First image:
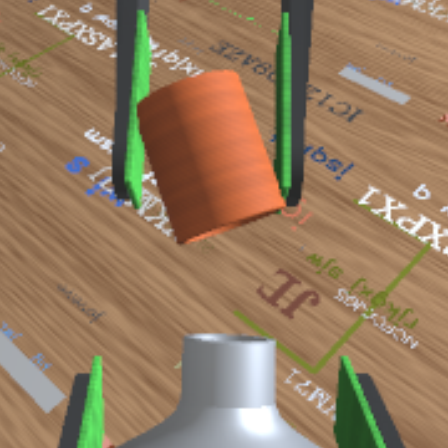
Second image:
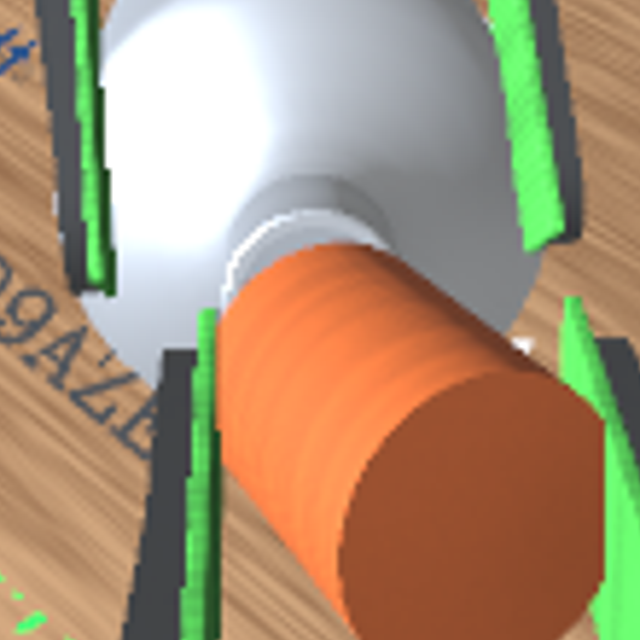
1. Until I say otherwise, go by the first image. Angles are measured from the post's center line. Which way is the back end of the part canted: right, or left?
It's canted left.

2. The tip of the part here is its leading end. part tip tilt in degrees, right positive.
21

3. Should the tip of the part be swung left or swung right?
It should be swung left.

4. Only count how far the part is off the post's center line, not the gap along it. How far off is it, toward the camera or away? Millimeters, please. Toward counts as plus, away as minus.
+2.5 mm

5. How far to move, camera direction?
2.5 mm away from the camera.

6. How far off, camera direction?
2.5 mm too close to the camera.
